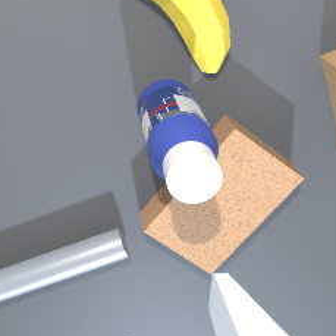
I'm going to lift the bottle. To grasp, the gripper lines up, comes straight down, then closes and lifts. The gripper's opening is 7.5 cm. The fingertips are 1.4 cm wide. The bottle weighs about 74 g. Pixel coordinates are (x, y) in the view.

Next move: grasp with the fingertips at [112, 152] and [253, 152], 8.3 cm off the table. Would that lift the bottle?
Yes.
